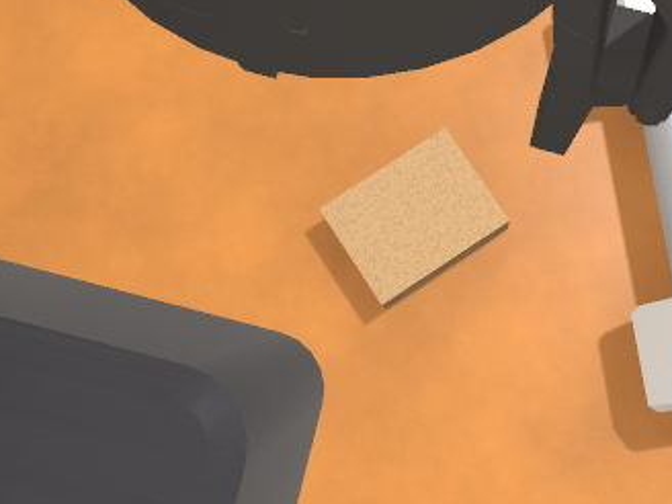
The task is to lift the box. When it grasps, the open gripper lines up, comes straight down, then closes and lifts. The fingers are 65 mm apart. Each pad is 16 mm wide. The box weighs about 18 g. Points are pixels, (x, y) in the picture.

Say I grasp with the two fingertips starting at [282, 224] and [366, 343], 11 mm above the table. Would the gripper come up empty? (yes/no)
yes
